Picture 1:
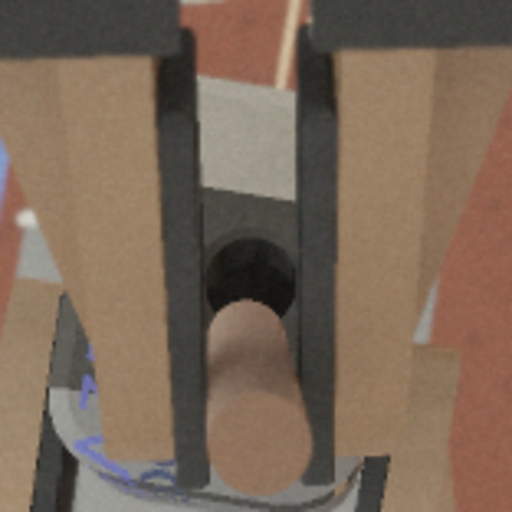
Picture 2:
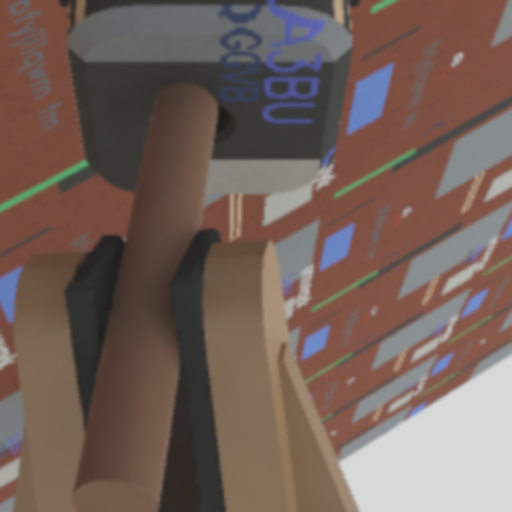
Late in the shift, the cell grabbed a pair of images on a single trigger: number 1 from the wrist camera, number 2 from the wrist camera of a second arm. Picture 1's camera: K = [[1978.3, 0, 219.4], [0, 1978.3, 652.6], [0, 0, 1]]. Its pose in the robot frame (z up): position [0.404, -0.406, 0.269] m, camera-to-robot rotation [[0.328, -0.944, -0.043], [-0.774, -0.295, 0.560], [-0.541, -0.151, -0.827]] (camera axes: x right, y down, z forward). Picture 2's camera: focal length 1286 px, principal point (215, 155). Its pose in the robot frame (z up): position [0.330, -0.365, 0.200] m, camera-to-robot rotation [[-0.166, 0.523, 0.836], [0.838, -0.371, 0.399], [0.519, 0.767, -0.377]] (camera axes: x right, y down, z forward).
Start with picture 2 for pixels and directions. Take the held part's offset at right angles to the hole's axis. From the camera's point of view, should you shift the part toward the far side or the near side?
The far side
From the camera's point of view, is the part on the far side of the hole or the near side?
The near side
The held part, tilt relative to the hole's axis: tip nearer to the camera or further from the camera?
further
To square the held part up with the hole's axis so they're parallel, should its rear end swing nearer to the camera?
no
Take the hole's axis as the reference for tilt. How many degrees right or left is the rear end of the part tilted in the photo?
6° left.
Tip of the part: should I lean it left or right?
Left.
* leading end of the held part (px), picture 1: (246, 339)
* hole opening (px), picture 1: (250, 282)
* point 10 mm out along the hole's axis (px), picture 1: (245, 253)
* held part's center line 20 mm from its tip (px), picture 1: (252, 386)
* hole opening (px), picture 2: (192, 124)
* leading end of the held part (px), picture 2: (185, 108)
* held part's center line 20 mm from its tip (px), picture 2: (154, 284)
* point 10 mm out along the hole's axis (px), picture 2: (191, 225)
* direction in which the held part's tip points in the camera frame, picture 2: [0.10, -0.68, 0.73]
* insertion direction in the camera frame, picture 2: [0.00, -0.86, 0.50]
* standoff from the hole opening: 1.0 mm
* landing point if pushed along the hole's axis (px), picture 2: (185, 98)
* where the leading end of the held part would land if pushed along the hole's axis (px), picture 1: (247, 341)
